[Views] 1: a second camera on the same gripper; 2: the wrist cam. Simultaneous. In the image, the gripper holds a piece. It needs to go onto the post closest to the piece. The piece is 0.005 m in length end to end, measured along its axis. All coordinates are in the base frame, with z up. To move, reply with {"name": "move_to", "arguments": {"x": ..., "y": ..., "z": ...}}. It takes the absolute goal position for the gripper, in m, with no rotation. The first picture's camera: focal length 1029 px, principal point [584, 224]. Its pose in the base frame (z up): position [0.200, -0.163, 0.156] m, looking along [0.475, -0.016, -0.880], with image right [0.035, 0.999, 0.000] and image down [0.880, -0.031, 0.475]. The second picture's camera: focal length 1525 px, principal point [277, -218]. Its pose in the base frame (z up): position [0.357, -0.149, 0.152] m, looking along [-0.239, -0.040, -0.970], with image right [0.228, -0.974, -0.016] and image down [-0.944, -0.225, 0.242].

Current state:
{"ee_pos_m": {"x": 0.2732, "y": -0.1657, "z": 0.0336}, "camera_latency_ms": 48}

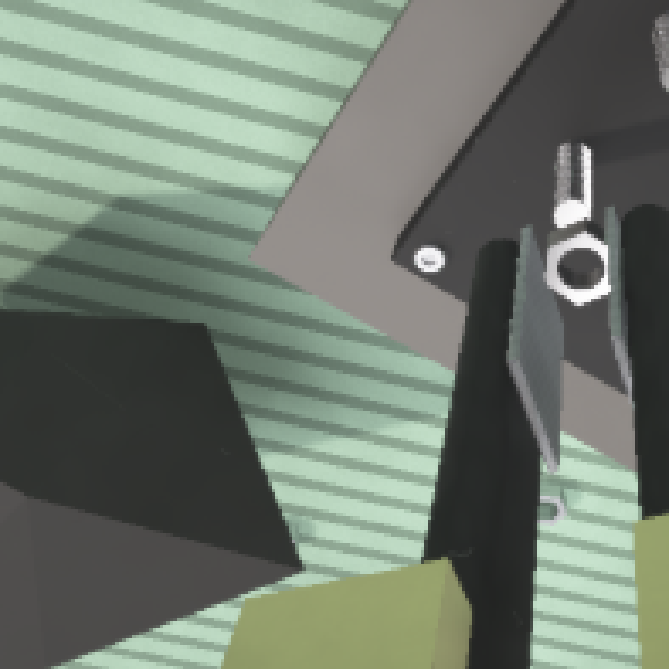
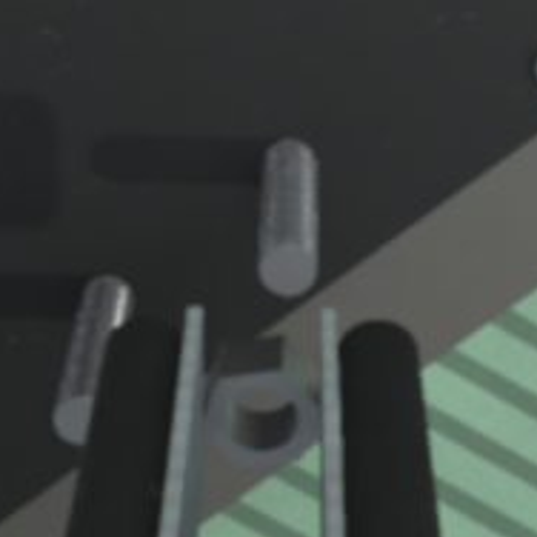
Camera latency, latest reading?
48 ms
